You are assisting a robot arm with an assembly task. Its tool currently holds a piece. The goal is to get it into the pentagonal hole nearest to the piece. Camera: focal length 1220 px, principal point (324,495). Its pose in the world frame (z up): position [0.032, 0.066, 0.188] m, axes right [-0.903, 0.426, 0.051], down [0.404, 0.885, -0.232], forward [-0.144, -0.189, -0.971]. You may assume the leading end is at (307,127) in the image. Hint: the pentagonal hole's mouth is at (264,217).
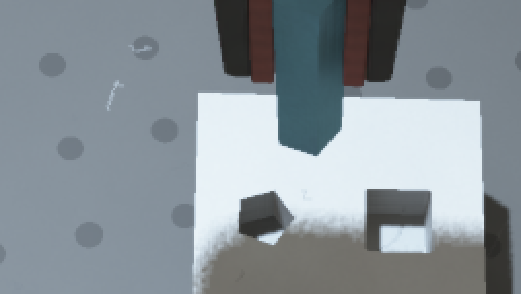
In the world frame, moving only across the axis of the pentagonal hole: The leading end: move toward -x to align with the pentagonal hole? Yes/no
No
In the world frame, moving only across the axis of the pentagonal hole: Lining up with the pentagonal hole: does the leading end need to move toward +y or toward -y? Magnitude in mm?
3.7 mm -y
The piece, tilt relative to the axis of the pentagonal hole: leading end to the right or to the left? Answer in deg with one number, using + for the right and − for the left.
2
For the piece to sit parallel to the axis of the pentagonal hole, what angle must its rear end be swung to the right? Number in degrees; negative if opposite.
2
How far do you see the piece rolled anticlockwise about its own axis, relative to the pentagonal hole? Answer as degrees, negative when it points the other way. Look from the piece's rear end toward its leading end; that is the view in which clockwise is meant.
-2
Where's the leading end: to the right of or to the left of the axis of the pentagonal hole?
Right
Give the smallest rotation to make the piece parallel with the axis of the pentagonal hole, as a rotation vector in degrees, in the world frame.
[-1, -2, 0]
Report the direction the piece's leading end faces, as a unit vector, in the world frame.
[-0.03, 0.02, -1.00]
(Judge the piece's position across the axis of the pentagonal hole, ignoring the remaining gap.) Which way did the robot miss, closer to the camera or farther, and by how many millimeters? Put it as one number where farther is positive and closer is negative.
-1.5 mm
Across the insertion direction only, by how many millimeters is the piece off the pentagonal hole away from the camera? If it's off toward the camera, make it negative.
-1.5 mm
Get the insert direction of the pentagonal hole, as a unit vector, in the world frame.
[0.00, 0.00, -1.00]
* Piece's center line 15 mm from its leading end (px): (307,56)
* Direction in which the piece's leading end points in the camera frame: [-0.01, 0.23, 0.97]
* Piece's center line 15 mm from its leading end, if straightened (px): (312,56)
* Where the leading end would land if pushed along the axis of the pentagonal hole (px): (300,228)
